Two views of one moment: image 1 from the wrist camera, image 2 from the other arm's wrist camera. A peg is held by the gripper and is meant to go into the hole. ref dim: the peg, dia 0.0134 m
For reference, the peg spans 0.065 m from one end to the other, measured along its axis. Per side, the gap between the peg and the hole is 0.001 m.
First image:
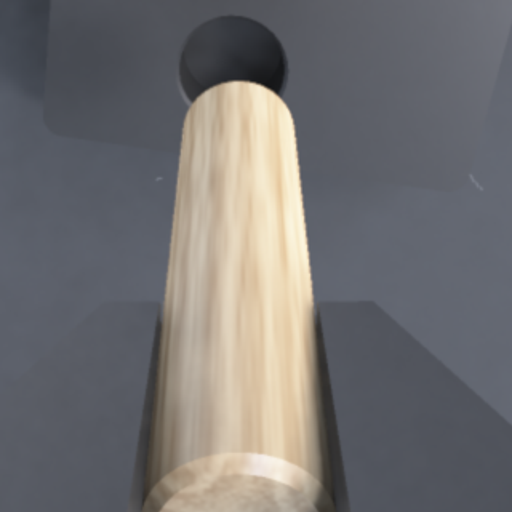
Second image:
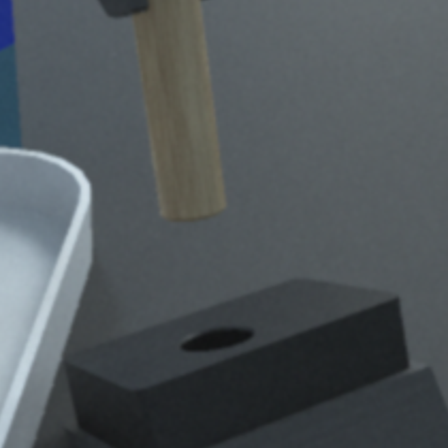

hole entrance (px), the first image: (232, 72)
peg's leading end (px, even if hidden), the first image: (238, 130)
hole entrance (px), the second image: (215, 338)
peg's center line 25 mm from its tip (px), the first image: (238, 235)
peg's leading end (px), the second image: (193, 214)
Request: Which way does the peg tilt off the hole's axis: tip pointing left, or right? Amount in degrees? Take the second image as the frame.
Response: 3° left
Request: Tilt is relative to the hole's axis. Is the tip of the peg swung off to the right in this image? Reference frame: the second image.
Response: No.
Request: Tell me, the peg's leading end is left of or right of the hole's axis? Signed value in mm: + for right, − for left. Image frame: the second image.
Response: 0
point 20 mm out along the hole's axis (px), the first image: (231, 116)
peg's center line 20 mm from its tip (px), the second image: (180, 118)
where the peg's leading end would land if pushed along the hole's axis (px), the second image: (217, 337)
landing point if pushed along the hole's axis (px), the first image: (238, 69)
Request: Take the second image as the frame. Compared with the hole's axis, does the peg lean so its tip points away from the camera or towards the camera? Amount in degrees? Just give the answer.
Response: 4° away
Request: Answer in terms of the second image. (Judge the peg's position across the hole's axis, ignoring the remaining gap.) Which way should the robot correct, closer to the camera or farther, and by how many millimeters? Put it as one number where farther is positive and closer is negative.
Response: -1 mm
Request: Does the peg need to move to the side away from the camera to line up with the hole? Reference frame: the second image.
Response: No
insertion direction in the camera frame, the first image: [0.00, -0.45, 0.89]
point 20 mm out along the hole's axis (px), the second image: (197, 247)
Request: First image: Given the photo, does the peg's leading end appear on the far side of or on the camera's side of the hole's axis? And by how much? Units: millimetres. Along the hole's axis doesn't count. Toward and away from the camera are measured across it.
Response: 0 mm
